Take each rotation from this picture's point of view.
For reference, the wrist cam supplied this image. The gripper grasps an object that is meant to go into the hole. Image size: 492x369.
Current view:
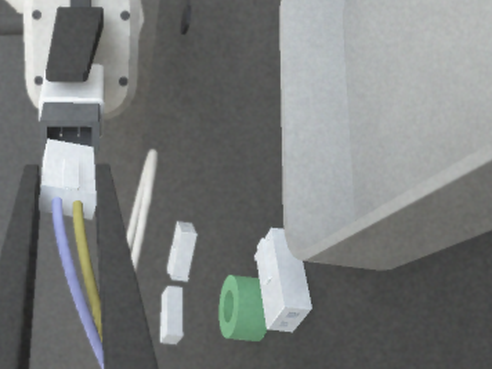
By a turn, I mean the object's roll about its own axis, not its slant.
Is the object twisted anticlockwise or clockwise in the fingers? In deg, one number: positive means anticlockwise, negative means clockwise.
-13

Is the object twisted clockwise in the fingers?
Yes
